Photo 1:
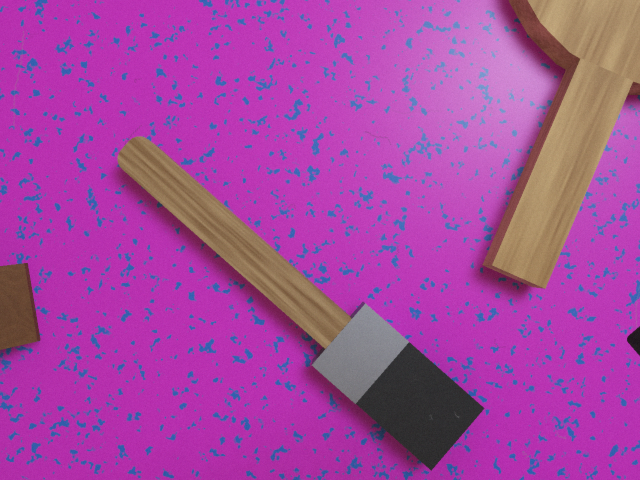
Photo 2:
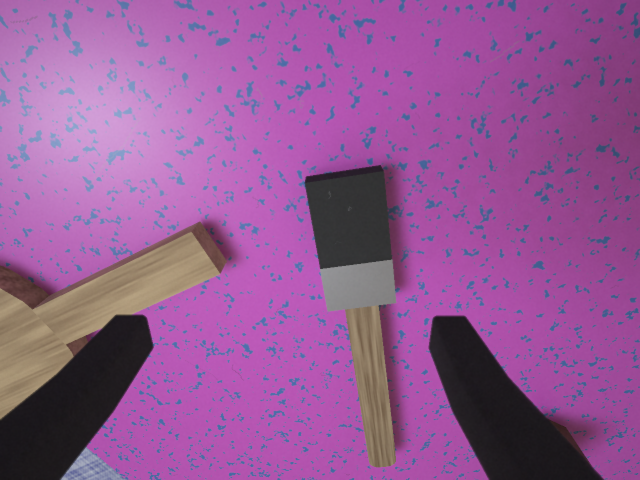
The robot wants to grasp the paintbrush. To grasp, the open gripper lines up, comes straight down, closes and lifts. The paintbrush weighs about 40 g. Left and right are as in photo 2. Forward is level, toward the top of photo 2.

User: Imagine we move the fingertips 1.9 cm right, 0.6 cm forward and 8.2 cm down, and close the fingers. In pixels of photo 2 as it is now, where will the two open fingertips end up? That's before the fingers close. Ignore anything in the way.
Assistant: (263, 212) and (429, 212)

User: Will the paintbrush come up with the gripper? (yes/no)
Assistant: no

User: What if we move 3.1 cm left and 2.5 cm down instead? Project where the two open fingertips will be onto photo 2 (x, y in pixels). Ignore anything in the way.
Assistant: (89, 283) and (317, 283)

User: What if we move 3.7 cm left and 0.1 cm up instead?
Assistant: (15, 334) and (295, 335)

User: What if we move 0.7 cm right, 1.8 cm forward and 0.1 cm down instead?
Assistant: (167, 274) and (465, 274)
